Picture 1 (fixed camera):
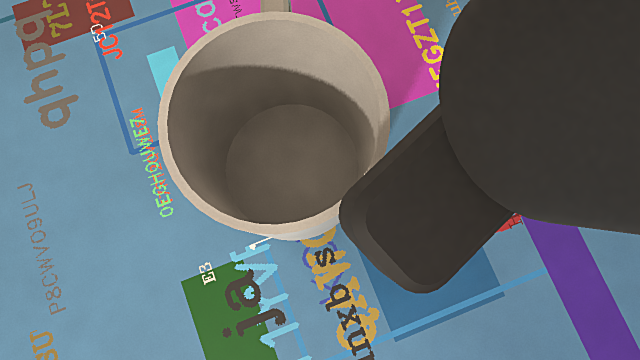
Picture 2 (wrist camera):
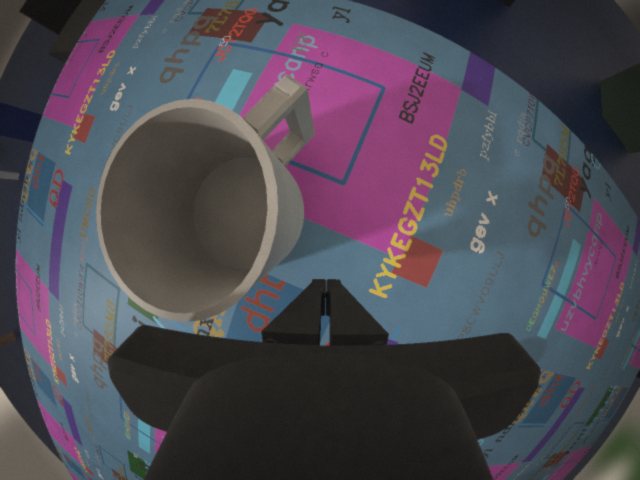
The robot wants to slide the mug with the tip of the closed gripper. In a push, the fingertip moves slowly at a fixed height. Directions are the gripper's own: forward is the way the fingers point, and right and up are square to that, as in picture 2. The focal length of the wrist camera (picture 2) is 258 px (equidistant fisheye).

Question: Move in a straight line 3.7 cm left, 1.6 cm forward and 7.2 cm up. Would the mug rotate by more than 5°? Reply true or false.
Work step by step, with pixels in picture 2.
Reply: The push goes from [326, 290] to [261, 156].
In picture 2, it goes mostly up.
The center of mass is at [228, 204].
The push's line passes right of the center of mass.
Pushing up, right of the center of mass, turns it counterclockwise.
Answer: true

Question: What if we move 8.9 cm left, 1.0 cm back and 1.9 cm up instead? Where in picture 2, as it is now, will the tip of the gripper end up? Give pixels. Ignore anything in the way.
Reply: [166, 260]

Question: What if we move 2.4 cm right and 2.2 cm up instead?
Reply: [371, 254]

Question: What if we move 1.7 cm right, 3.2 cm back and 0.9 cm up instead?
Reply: [364, 307]
